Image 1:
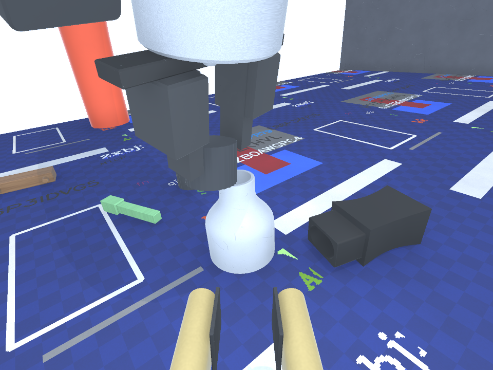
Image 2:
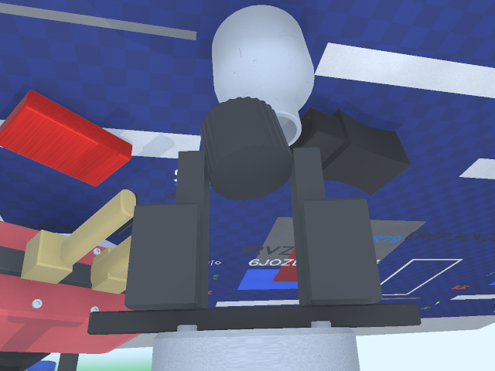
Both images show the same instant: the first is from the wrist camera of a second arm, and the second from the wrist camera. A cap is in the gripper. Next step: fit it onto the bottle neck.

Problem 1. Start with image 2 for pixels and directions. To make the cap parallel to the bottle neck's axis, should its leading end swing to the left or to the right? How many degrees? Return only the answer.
right, 7°
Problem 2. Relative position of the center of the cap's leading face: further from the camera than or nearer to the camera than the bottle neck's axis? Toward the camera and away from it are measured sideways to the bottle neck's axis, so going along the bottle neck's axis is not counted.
nearer
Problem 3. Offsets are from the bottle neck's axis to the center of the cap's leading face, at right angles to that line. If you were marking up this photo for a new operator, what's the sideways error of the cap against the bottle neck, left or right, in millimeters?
Left, 13 mm
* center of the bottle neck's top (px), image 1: (235, 177)
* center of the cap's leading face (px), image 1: (211, 180)
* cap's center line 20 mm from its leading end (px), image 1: (209, 146)
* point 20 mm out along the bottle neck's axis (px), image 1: (232, 145)
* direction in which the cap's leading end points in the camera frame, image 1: [-0.01, 0.92, 0.38]
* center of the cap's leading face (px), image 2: (239, 128)
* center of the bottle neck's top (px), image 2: (273, 133)
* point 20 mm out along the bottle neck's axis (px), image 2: (281, 173)
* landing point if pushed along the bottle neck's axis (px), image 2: (238, 124)
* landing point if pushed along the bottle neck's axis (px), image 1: (212, 183)
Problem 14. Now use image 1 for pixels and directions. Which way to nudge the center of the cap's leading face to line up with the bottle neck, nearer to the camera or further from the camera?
further
